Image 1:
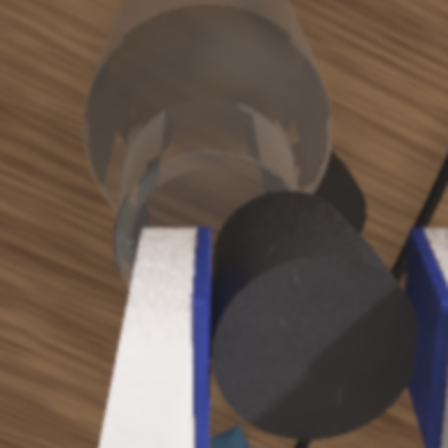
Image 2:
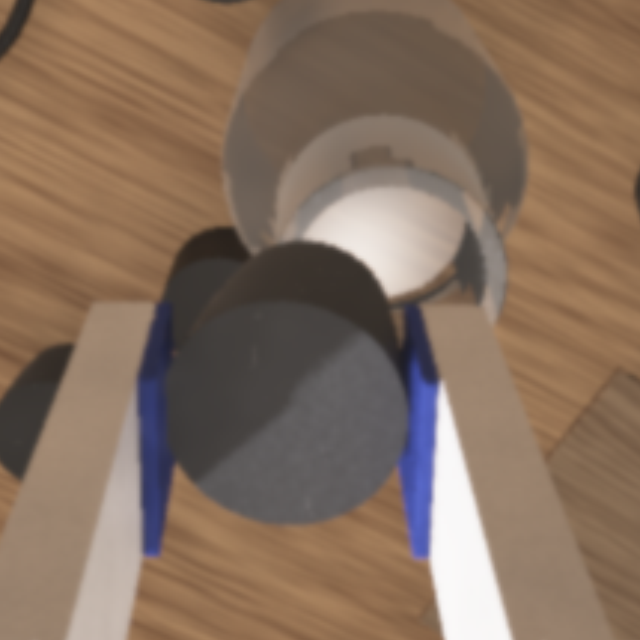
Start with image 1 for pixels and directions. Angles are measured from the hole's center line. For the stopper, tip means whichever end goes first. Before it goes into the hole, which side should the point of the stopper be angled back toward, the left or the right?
It should be angled back toward the right.

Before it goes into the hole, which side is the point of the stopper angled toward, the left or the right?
It's angled toward the left.

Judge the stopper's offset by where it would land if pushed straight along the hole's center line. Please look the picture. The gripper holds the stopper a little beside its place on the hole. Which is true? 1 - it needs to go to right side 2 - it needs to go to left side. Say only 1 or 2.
2

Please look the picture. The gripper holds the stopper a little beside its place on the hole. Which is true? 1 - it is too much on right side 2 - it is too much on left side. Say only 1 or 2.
1

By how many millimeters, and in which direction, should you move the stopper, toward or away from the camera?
1 mm away from the camera

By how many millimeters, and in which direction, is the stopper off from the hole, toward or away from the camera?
1 mm toward the camera

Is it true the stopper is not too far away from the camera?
Yes
